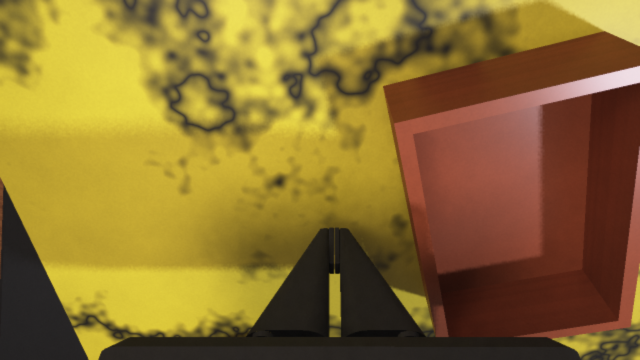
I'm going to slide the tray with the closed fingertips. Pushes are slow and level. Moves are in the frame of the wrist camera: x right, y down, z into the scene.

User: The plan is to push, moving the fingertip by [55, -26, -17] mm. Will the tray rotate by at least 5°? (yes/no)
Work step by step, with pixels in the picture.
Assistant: The push goes from [334, 232] to [515, 154].
In the picture, it goes mostly right.
The center of mass is at [508, 205]. Projected to the push's height, it's at [504, 199].
The push's line passes above the center of mass.
Pushing right, above the center of mass, turns it clockwise.
Answer: yes
